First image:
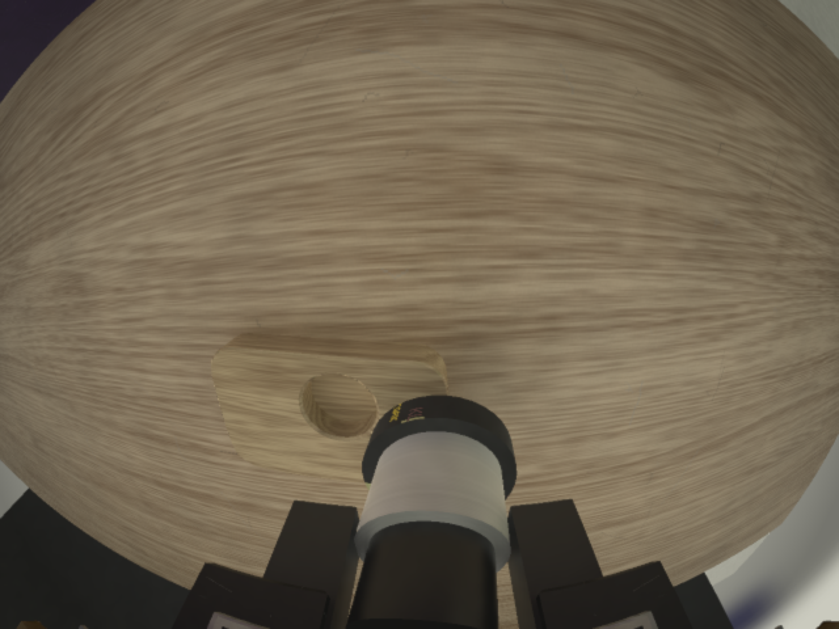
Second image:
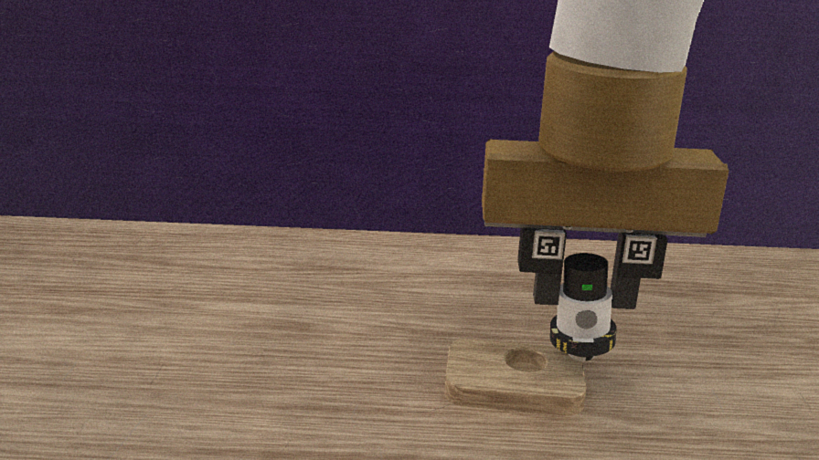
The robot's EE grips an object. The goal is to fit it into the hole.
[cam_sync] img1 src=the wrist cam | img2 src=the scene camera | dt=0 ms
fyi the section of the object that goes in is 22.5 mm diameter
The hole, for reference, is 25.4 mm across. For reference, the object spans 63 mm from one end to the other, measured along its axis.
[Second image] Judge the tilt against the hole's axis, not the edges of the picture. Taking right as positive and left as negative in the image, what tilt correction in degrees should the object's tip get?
-4°

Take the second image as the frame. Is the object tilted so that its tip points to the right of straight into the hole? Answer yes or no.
yes

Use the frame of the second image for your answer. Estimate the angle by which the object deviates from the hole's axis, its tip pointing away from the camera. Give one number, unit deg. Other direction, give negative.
-1
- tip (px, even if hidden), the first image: (442, 431)
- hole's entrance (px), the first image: (338, 409)
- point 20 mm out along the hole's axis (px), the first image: (321, 449)
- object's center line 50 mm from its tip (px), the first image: (428, 583)
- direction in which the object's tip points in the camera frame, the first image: [0.10, -0.30, 0.95]
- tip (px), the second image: (581, 354)
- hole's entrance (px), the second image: (525, 359)
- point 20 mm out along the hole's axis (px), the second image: (528, 331)
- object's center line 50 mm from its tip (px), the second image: (585, 281)
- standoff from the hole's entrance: 7.5 mm
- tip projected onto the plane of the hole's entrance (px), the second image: (580, 364)
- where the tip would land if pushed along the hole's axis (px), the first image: (441, 417)

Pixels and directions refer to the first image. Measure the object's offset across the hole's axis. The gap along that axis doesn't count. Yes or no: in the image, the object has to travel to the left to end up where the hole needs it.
Yes

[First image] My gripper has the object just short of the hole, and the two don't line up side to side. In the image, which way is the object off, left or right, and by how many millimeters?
Right, 33.2 mm
